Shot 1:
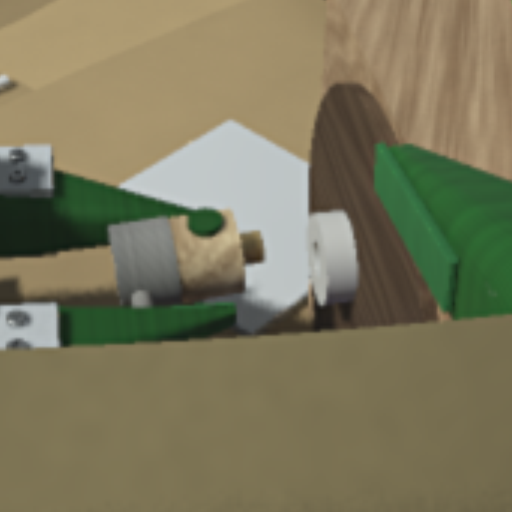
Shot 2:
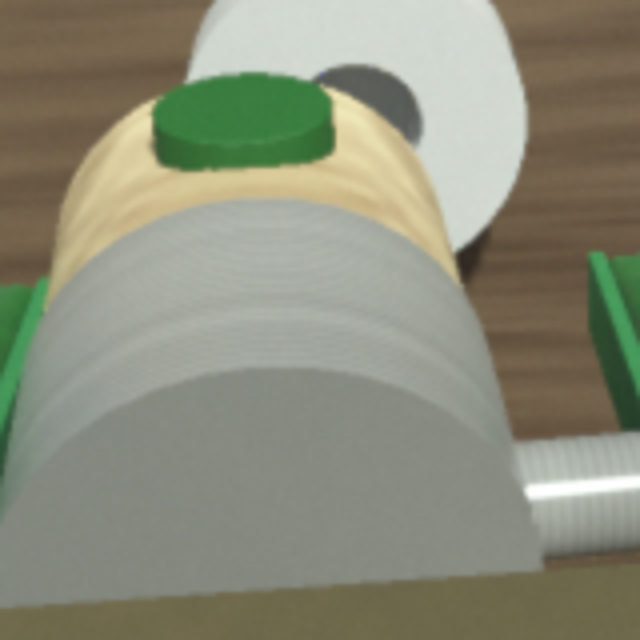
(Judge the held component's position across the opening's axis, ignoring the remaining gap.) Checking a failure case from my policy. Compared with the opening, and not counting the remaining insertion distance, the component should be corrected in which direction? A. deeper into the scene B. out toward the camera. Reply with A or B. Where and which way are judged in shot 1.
B
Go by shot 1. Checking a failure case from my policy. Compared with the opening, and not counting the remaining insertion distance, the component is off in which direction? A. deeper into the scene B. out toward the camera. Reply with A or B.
A
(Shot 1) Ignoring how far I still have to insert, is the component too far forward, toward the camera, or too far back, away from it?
It's too far back.
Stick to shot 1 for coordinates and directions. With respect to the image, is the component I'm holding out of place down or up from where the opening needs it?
up
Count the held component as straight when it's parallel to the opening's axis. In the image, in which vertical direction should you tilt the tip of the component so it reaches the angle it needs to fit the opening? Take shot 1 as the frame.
Down
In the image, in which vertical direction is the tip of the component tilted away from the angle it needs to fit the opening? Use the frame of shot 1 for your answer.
Up
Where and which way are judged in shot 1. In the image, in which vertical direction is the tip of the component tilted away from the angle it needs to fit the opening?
Up
